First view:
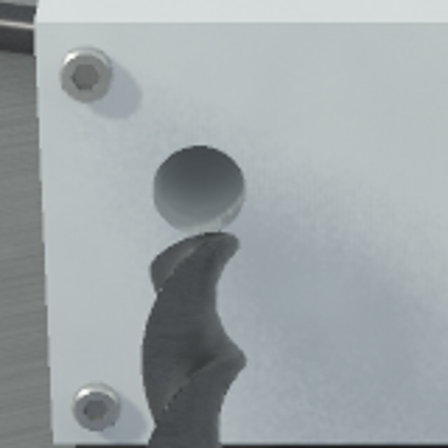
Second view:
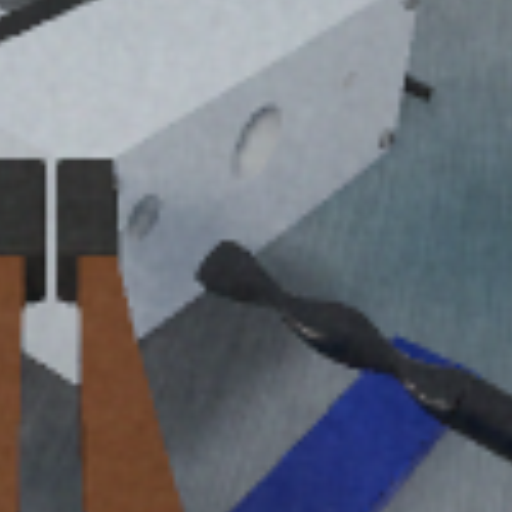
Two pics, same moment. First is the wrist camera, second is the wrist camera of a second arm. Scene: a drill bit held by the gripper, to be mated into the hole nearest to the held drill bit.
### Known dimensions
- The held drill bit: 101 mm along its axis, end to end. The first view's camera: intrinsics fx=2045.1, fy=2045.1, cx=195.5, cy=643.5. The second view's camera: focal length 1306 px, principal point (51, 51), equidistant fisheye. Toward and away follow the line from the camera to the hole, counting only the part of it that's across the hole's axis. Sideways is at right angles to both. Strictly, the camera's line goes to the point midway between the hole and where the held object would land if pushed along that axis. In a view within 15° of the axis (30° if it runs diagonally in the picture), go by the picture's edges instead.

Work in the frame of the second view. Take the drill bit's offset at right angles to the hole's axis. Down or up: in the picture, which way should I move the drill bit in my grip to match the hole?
up

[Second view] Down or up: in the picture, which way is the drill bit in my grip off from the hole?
down

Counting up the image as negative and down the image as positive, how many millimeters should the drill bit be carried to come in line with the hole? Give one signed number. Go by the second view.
-1 mm
